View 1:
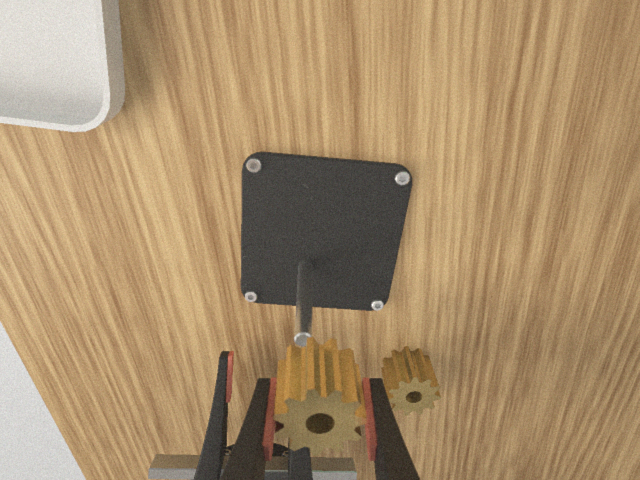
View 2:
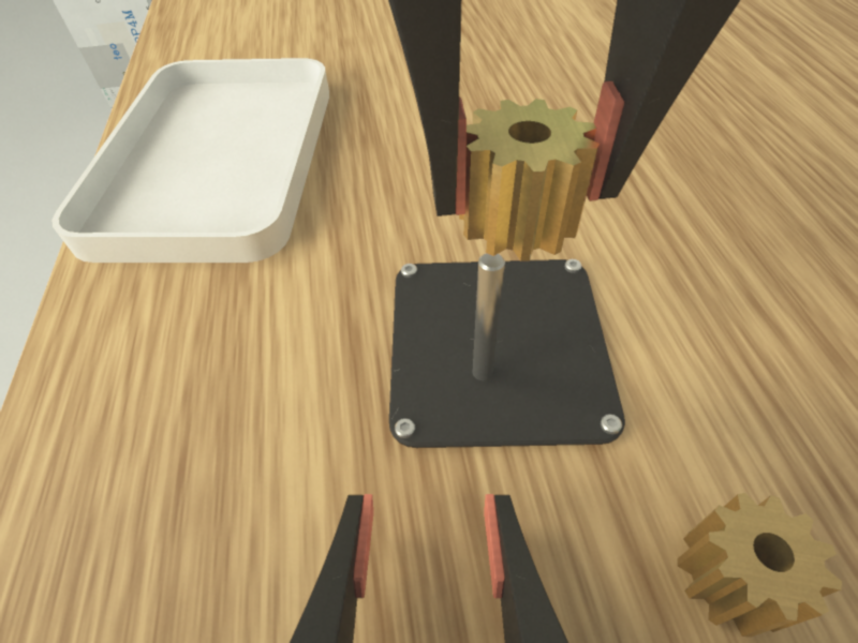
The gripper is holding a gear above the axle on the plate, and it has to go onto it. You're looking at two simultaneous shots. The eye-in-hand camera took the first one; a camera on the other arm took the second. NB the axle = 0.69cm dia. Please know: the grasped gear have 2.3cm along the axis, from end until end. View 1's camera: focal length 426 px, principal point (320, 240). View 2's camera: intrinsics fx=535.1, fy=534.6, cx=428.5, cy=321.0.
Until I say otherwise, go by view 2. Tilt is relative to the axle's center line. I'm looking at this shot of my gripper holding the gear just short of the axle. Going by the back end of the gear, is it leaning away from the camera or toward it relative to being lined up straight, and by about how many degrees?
Away from the camera, 2.3°
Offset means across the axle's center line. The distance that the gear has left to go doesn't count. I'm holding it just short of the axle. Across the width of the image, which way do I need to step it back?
To the left.
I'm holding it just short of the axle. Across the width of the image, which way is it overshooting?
To the right.
